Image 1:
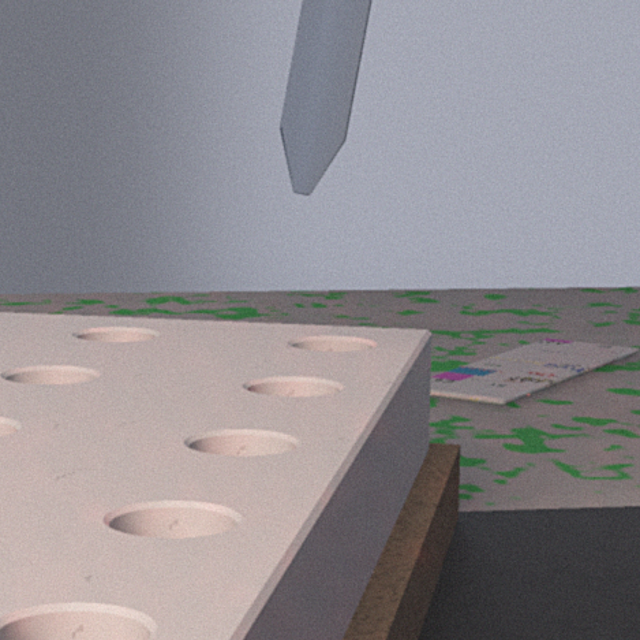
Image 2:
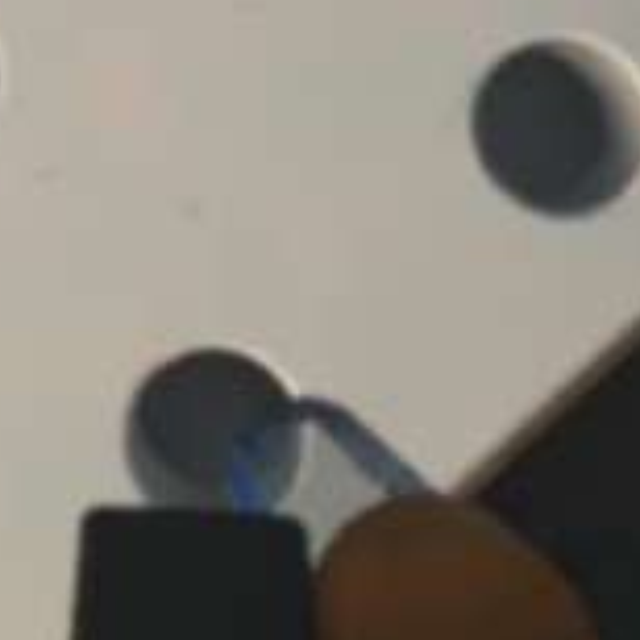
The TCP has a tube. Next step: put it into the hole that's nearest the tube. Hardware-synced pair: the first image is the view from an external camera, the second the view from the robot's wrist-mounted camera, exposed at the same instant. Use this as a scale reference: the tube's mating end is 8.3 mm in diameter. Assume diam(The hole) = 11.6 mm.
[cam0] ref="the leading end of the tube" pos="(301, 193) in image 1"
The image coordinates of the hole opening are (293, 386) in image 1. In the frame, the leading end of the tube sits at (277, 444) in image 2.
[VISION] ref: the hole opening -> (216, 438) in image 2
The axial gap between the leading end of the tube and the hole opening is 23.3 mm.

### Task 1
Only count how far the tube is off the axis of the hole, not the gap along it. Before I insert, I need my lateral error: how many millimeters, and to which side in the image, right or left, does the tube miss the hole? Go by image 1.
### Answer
0.7 mm, right
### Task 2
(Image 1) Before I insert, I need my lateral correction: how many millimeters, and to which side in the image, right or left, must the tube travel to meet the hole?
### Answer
0.7 mm, left
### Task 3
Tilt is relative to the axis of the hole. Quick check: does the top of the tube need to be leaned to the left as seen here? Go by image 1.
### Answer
Yes.
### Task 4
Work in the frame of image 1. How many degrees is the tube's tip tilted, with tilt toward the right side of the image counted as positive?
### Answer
-10°
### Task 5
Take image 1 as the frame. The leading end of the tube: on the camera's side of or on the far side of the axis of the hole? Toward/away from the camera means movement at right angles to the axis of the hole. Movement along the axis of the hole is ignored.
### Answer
far side
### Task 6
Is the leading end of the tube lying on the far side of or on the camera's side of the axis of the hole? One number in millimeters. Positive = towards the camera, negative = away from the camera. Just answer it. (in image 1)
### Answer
-4.3
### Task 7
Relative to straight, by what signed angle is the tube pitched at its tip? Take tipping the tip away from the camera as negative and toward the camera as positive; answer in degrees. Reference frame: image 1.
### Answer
+2°
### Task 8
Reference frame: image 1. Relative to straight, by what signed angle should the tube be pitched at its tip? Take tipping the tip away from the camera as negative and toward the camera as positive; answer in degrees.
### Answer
-2°
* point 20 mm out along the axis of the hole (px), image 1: (295, 224)
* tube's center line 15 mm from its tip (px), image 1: (323, 73)
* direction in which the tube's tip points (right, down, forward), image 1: [-0.18, 0.97, 0.14]
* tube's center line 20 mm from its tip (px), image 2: (361, 544)
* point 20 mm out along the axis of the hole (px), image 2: (218, 488)
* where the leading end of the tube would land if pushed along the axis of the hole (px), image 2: (265, 393)
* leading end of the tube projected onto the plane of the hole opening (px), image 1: (299, 379)
